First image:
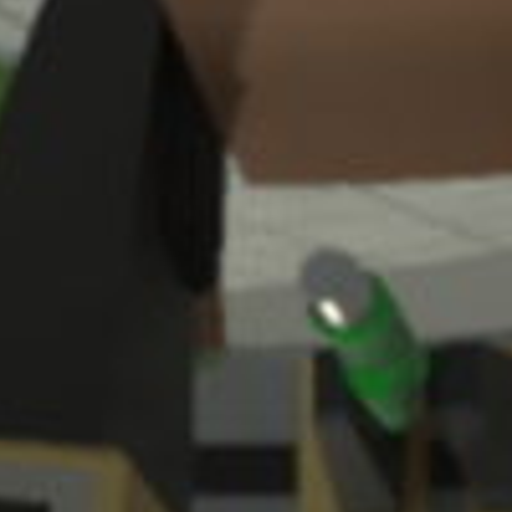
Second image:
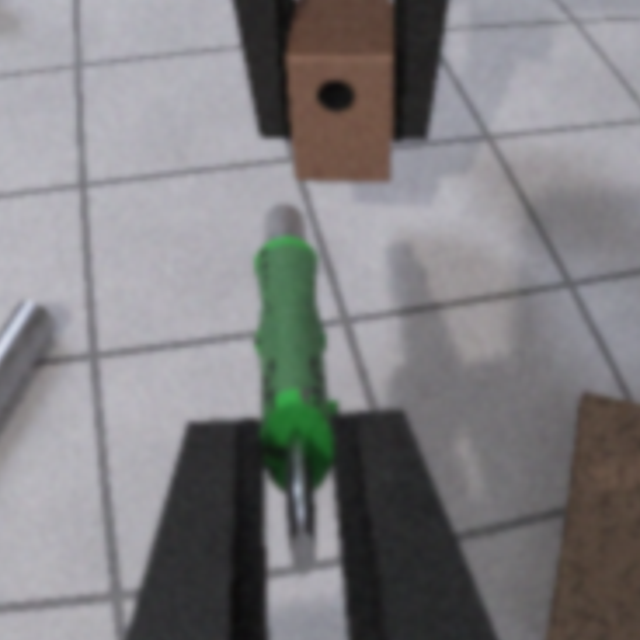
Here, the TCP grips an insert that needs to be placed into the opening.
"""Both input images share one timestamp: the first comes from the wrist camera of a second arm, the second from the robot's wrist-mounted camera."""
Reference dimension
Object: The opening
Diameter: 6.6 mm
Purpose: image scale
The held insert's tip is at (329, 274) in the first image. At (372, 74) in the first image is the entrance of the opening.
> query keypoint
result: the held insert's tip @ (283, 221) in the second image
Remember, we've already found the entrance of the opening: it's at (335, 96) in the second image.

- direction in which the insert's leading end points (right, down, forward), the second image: [-0.01, -0.54, 0.84]
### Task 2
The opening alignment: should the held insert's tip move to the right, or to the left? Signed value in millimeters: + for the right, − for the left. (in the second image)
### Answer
5.8
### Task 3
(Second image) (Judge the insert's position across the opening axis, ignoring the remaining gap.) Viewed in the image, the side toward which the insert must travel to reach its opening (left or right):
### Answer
Right
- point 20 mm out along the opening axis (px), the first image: (378, 151)
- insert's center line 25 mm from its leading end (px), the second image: (291, 342)
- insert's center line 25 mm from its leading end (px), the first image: (372, 340)
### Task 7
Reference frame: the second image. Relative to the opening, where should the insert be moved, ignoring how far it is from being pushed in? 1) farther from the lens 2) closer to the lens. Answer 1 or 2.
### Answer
1
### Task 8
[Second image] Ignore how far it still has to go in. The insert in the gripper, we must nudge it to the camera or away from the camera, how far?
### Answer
Away from the camera, 5.9 mm.
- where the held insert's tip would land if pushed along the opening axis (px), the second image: (305, 64)
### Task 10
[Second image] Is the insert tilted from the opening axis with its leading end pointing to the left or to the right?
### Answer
left
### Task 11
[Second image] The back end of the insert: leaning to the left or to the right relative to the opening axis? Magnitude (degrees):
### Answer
right, 6.6 deg
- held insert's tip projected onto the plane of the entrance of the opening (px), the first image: (296, 169)
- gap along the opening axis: 40.8 mm
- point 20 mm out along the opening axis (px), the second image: (330, 166)
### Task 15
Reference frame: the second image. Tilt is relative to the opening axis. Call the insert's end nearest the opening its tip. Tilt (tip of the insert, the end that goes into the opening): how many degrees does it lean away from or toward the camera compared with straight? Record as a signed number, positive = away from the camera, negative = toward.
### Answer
9.1°
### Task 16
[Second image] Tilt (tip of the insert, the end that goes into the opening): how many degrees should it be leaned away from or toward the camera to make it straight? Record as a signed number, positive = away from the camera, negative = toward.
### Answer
-9.1°
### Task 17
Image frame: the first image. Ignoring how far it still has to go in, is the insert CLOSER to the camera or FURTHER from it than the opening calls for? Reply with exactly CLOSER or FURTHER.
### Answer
CLOSER
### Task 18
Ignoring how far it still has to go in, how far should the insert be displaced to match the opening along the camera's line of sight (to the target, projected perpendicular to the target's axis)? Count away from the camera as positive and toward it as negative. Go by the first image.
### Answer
+5.8 mm
